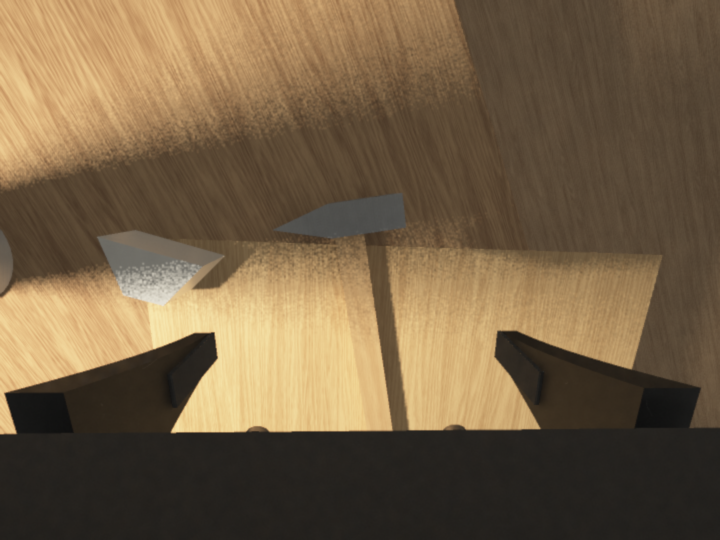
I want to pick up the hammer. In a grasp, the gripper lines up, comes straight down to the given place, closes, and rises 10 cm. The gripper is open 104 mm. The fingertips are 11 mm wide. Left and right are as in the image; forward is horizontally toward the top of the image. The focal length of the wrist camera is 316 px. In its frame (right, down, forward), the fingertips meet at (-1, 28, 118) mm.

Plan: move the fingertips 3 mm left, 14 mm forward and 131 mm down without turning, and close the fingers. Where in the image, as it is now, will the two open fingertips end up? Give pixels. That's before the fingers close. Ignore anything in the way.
(283, 248) and (419, 247)

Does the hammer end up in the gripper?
Yes

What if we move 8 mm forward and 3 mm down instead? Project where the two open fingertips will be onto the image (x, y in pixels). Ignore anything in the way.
(217, 321) and (494, 319)

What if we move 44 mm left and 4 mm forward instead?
(94, 334) and (377, 333)

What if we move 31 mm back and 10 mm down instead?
(234, 400) and (478, 398)

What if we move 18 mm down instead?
(234, 325) and (477, 324)

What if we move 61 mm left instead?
(50, 345) and (332, 344)

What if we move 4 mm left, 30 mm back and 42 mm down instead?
(249, 358) and (446, 357)

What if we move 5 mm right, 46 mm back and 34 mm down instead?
(264, 396) and (467, 395)

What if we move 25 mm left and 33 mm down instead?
(193, 312) and (412, 311)
